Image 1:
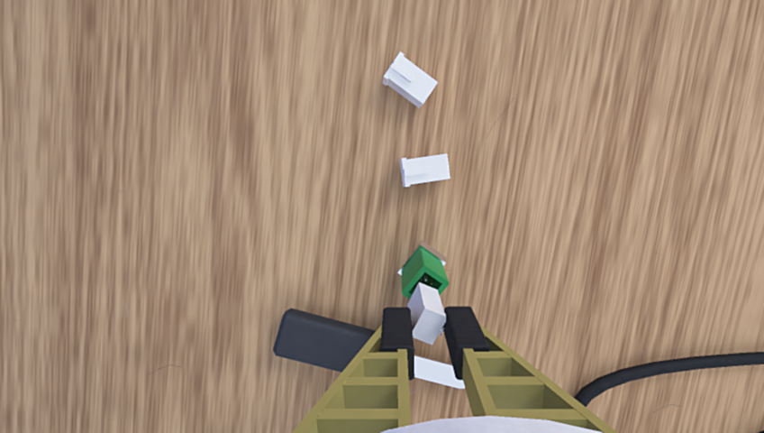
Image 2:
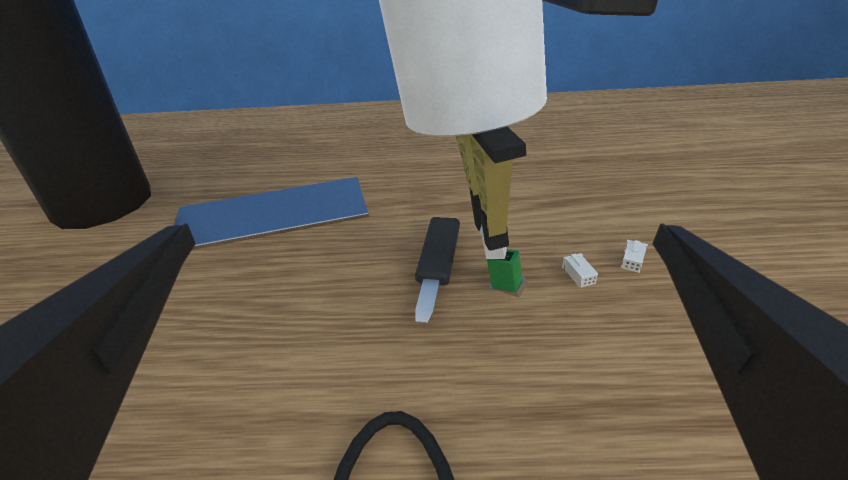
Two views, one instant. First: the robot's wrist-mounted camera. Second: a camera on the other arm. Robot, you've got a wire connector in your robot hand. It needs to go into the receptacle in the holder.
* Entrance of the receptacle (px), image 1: [425, 288]
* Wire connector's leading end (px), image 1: [422, 296]
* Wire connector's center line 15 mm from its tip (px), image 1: [426, 317]
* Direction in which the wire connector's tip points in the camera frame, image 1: [0.01, -0.28, 0.96]
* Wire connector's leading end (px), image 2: [496, 254]
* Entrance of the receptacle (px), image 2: [502, 255]
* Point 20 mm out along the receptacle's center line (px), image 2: [498, 227]
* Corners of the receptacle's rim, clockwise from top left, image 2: [496, 250], [514, 252], [509, 261], [491, 258]
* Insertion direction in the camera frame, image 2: [0.21, 0.83, 0.52]
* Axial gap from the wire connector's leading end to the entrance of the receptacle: 0.7 mm
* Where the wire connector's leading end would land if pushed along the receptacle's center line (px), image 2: [496, 255]
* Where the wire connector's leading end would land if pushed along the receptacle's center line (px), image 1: [422, 295]
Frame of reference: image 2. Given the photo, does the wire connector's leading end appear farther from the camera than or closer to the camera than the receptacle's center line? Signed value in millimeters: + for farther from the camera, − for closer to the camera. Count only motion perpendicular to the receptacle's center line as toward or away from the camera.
+0.6
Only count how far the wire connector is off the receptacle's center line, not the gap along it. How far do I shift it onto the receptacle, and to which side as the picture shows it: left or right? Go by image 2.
3.6 mm to the right
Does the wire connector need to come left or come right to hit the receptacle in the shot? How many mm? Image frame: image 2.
Right, 3.6 mm
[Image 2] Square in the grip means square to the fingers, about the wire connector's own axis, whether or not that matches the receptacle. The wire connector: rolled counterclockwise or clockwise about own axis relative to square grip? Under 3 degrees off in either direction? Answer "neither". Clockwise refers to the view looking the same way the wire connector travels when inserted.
Clockwise
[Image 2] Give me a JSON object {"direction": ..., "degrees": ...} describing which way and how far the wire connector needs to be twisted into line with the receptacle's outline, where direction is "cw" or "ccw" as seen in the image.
{"direction": "cw", "degrees": 12}
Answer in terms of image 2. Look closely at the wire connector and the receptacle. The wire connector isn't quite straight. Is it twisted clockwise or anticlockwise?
anticlockwise
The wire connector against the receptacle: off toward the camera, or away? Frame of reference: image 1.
away
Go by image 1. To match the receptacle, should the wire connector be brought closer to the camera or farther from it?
Closer
